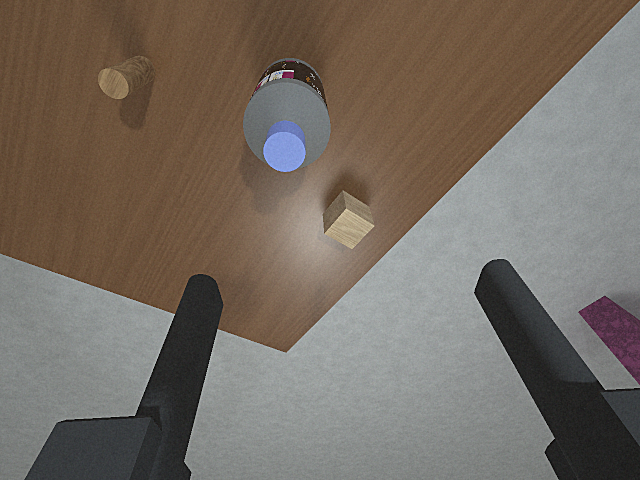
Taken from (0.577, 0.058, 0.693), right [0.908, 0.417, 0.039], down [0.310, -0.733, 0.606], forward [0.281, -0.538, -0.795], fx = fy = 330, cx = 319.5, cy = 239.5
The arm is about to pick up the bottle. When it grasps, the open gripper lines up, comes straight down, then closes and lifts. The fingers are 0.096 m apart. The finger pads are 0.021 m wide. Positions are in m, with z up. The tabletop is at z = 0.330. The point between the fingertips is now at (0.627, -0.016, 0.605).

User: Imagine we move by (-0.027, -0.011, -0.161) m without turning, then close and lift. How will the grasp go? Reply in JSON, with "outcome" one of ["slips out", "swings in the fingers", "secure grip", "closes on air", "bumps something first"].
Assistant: {"outcome": "secure grip"}

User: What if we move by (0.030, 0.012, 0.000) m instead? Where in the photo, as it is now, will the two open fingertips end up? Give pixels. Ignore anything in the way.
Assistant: (308, 292) and (558, 279)

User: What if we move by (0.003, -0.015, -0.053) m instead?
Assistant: (238, 237) and (419, 228)

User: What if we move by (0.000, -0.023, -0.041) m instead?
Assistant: (225, 261) and (413, 252)
